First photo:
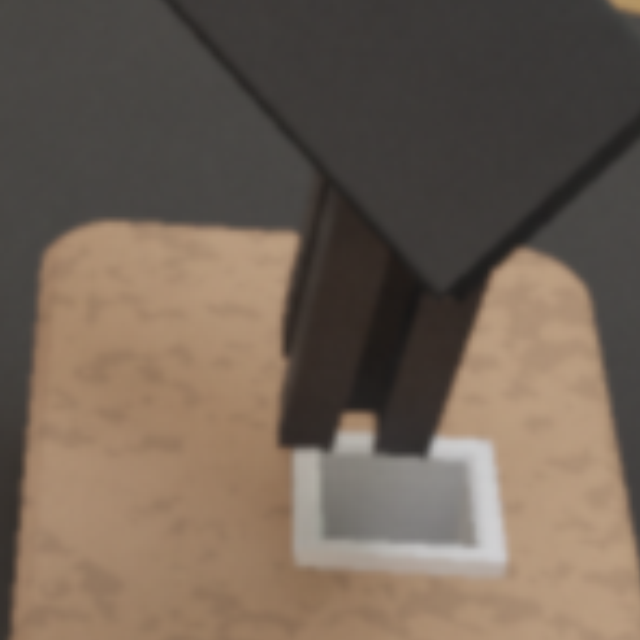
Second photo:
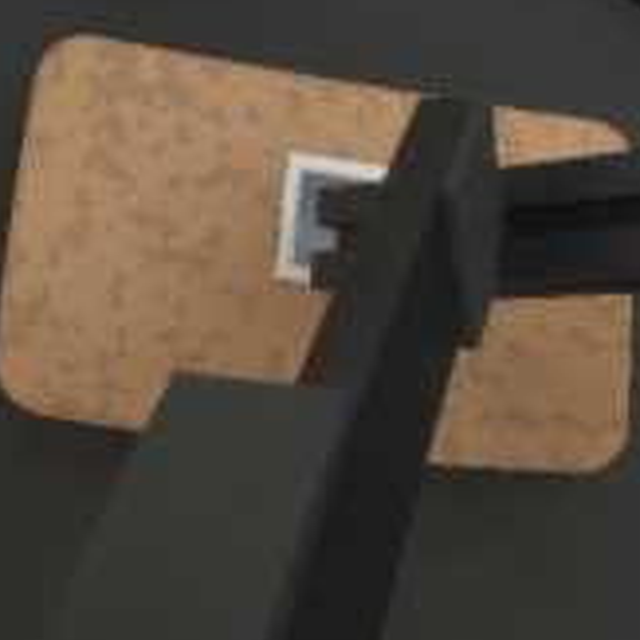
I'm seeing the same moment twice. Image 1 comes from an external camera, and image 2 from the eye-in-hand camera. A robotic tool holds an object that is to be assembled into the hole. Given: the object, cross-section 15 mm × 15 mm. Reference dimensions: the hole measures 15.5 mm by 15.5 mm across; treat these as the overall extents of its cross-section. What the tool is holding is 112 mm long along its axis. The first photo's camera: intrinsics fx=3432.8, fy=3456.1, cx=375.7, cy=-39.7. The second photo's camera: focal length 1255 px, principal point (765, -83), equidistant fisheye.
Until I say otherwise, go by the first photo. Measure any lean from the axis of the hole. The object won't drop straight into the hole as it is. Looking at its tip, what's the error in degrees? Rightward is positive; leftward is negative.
-4°
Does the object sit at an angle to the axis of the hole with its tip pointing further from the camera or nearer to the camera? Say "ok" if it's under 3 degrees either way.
Further
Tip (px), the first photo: (354, 382)
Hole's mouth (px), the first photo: (397, 493)
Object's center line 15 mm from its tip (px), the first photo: (372, 320)
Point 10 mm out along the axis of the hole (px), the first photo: (407, 410)
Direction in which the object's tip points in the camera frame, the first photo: [-0.12, 0.49, 0.86]
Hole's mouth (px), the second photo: (344, 223)
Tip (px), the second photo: (351, 247)
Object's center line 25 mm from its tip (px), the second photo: (470, 239)
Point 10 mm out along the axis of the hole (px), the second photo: (352, 214)
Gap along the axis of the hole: 13 mm
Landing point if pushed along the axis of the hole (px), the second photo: (341, 257)
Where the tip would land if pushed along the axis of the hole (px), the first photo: (342, 490)
